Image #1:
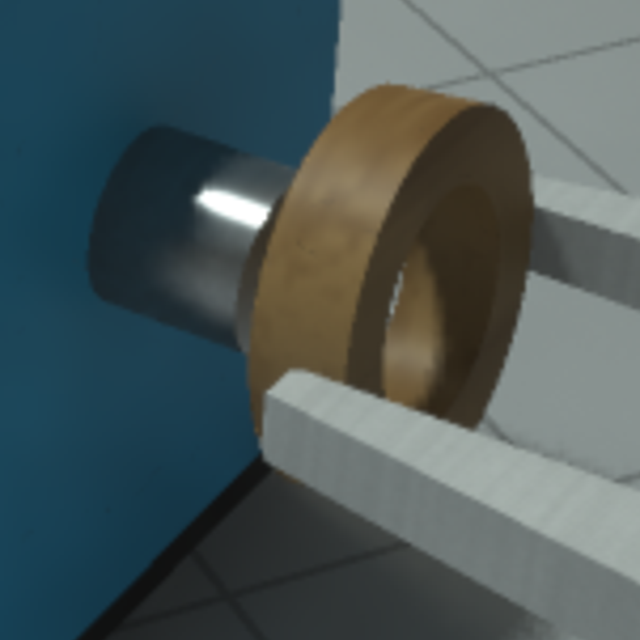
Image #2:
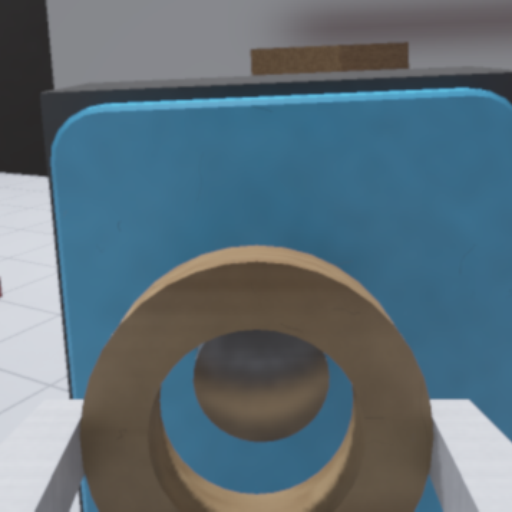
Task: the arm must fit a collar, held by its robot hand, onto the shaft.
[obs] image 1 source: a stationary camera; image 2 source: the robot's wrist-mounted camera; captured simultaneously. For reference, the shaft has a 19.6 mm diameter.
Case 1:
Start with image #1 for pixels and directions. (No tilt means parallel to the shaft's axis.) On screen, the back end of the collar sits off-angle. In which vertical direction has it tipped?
Up
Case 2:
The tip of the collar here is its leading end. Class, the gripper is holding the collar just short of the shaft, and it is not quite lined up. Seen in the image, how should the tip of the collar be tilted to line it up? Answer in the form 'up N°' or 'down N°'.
up 5.1°
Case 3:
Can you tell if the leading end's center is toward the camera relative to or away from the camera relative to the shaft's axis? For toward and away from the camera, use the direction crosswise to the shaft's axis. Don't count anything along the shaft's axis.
toward
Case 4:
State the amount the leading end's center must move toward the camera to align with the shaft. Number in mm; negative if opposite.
-1.1
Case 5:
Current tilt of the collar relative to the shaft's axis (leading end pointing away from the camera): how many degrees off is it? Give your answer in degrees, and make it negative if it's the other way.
3.4
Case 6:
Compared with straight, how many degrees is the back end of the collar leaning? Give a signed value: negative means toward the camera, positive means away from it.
-3.4°
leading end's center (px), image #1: (348, 285)
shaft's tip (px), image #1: (283, 266)
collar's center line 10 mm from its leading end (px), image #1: (437, 308)
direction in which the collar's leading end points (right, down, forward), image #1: [-0.83, -0.26, 0.48]
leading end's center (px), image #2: (256, 400)
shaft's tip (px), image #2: (261, 379)
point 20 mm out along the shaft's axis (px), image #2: (262, 461)
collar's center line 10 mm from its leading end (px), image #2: (256, 434)
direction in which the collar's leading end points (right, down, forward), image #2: [0.00, -0.06, 1.00]
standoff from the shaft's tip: 7.9 mm
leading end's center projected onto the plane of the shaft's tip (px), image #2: (256, 373)
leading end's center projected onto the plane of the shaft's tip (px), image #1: (280, 261)
